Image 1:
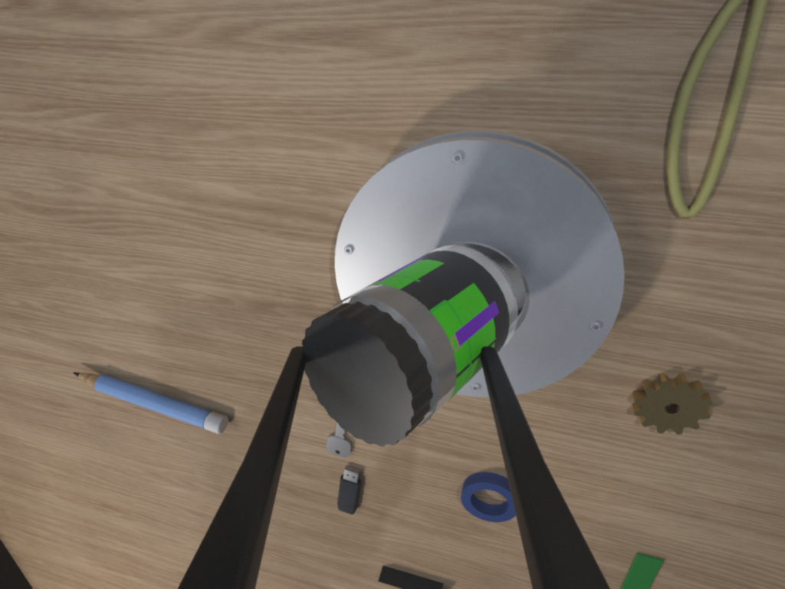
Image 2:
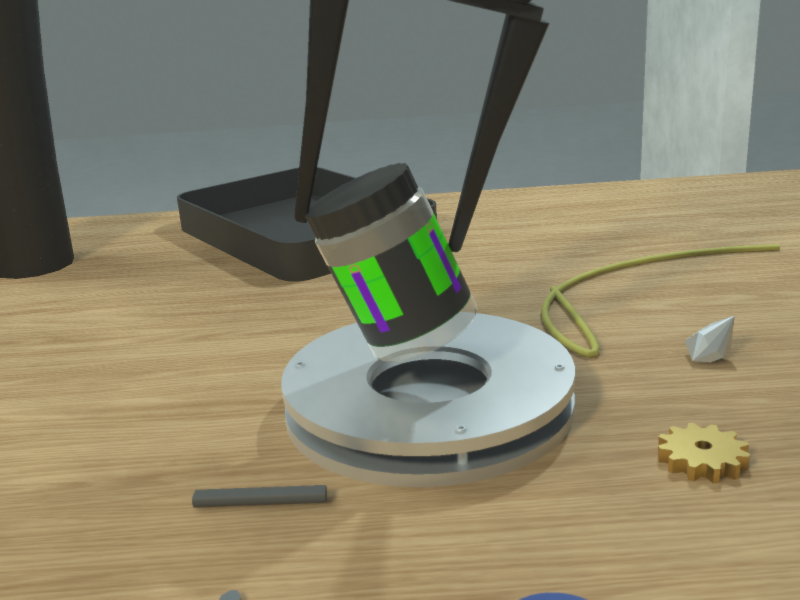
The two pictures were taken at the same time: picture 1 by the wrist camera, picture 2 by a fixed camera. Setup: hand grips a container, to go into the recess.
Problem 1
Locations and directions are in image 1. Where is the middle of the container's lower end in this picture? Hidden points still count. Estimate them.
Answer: [464, 300]
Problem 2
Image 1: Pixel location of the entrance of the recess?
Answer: [467, 296]
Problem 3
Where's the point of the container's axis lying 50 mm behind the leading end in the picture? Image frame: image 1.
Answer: [403, 345]
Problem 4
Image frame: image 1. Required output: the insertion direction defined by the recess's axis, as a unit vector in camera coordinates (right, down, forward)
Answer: [0.27, -0.49, 0.83]
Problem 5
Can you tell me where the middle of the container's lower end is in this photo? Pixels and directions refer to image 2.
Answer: [426, 332]
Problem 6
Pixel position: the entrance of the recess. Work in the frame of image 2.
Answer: [428, 372]
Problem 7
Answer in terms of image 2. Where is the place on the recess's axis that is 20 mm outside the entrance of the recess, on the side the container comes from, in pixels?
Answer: [426, 336]
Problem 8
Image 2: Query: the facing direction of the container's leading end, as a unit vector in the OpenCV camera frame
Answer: [0.42, 0.85, 0.32]
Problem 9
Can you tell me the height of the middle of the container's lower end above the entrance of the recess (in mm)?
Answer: 18.7 mm
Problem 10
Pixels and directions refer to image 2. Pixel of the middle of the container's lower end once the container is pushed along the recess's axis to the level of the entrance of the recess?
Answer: [428, 365]
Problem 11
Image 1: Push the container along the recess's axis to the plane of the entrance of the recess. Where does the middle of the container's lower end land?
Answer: [469, 283]
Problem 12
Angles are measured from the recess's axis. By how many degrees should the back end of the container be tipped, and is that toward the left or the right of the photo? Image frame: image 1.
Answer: 22°, toward the right.
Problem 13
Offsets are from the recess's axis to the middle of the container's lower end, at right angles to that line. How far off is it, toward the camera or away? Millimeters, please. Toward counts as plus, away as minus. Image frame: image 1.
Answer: +8.2 mm
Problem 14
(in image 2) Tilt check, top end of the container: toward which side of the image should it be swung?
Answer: Right
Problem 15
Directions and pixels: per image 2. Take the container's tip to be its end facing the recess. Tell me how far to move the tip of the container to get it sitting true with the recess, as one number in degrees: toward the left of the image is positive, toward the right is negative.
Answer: 22°
